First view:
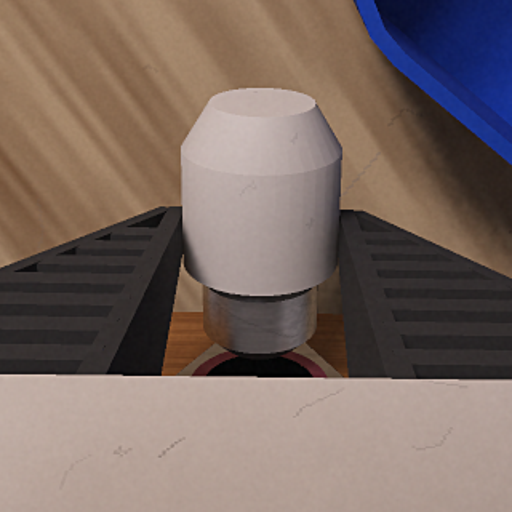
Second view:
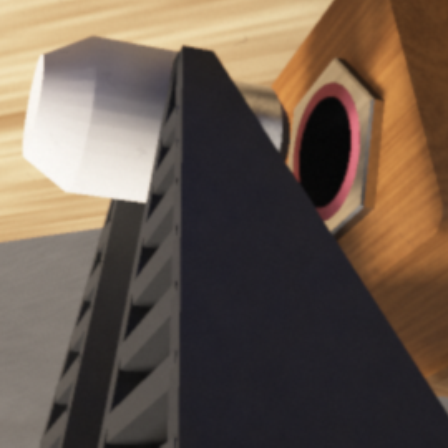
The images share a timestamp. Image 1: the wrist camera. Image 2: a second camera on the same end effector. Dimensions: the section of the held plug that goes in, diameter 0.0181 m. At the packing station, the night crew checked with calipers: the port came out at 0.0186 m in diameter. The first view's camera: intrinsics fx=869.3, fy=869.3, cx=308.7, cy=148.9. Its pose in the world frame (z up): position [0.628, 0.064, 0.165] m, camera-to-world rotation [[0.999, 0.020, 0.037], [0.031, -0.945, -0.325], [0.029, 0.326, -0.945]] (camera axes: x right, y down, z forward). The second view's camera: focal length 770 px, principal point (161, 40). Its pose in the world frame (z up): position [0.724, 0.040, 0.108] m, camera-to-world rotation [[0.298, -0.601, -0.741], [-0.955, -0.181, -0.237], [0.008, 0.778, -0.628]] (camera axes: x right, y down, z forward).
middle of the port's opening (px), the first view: (259, 385)
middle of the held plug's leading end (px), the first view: (259, 337)
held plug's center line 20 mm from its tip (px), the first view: (261, 223)
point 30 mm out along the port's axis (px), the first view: (261, 216)
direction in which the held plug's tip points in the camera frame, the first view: [-0.03, 0.95, 0.33]
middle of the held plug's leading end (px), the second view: (273, 143)
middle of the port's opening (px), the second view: (323, 151)
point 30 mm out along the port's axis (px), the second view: (149, 123)
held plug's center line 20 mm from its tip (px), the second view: (155, 124)
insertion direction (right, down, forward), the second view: [0.95, 0.18, 0.24]
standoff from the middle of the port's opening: 9.0 mm
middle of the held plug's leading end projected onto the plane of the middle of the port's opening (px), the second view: (323, 151)
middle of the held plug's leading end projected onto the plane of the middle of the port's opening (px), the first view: (259, 385)
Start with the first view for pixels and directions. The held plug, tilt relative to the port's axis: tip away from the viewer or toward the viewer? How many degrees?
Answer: 0 degrees
